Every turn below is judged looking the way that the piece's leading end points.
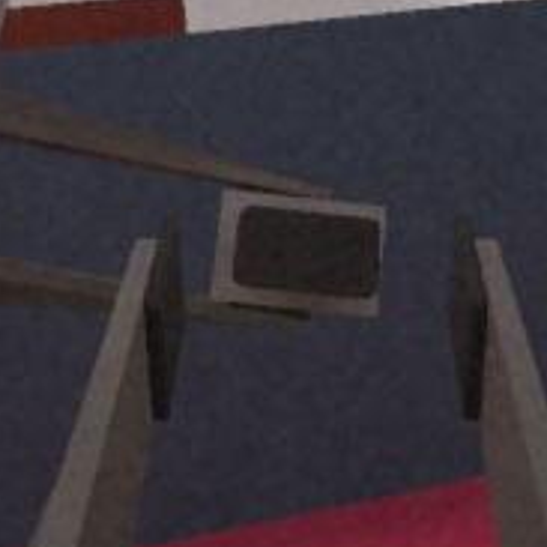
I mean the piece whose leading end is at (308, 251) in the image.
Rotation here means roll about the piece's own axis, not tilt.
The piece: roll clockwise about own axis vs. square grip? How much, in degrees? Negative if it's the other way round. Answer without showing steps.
5.2
